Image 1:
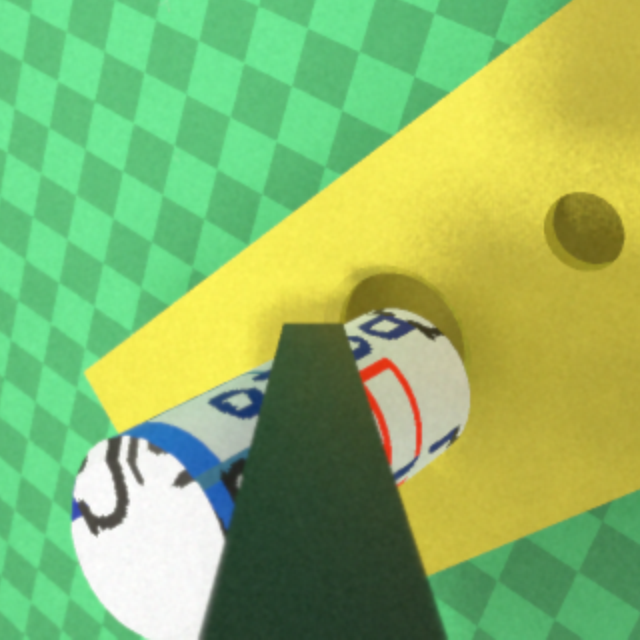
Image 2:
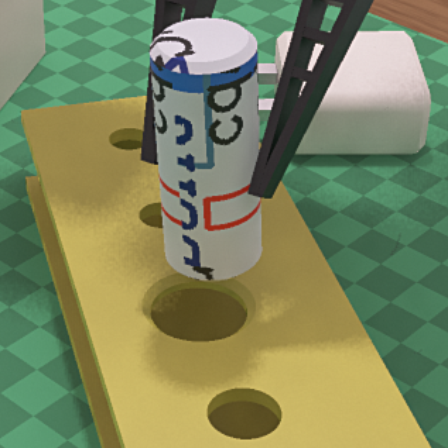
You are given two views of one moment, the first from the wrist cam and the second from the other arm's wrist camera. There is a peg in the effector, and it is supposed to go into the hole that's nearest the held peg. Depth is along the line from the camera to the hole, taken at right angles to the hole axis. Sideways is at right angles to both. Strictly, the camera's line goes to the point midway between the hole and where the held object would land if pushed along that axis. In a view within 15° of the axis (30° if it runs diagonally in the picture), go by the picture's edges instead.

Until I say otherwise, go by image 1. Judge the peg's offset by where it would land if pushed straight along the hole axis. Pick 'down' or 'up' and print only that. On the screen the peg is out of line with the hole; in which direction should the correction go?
up
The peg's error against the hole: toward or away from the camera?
Toward
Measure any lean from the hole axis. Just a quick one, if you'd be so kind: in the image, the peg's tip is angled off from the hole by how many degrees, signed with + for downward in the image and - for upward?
+4°
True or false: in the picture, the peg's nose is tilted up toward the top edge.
False
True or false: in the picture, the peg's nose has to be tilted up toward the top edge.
True
